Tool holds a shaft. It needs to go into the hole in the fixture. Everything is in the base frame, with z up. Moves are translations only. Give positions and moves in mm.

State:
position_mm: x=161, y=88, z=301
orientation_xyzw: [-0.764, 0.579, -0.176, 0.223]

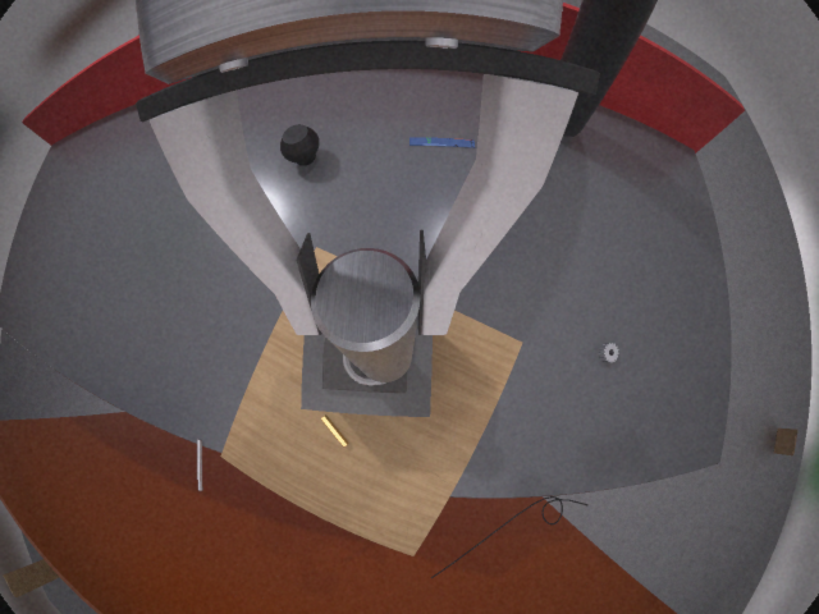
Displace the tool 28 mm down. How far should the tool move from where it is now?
x=0, y=0, z=-28
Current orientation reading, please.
[-0.764, 0.579, -0.176, 0.223]
